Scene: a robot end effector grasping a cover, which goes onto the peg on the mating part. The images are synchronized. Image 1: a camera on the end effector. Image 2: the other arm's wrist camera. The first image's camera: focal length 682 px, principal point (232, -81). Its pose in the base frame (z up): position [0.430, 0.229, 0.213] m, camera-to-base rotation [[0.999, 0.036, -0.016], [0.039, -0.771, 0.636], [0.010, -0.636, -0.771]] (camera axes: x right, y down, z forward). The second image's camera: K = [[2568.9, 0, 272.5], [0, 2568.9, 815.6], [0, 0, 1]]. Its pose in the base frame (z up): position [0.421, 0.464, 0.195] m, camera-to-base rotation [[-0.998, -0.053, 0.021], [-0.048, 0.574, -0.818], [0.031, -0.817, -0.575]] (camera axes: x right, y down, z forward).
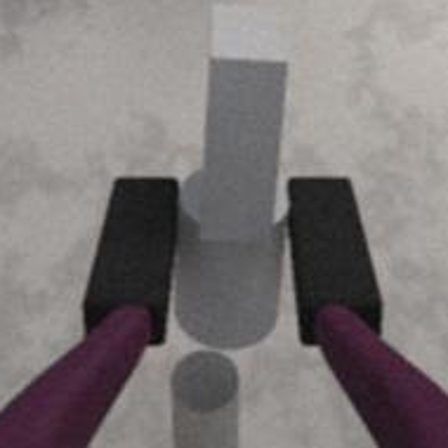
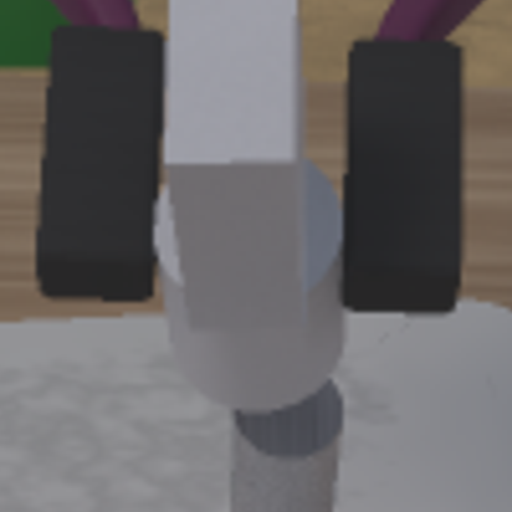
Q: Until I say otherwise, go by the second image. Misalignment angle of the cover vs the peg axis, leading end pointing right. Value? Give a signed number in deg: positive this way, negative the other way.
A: 4
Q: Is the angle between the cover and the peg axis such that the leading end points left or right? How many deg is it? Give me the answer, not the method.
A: right, 4°
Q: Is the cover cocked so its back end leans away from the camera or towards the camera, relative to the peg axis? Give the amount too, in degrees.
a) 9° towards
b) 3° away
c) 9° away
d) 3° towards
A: d
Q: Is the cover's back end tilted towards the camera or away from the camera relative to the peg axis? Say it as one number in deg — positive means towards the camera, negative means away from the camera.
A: 3
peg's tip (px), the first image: (204, 379)
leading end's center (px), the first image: (225, 307)
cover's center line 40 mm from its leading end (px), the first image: (244, 59)
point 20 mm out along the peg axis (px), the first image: (203, 273)
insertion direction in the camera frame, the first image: [0.00, 0.96, 0.27]
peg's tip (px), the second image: (288, 409)
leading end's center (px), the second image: (258, 333)
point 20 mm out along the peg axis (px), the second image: (296, 297)
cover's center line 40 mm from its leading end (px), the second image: (234, 81)
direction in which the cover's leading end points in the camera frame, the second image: [0.04, 0.30, 0.95]
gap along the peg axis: 13.8 mm
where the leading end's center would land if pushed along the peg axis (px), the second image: (254, 408)
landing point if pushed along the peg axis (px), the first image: (225, 379)
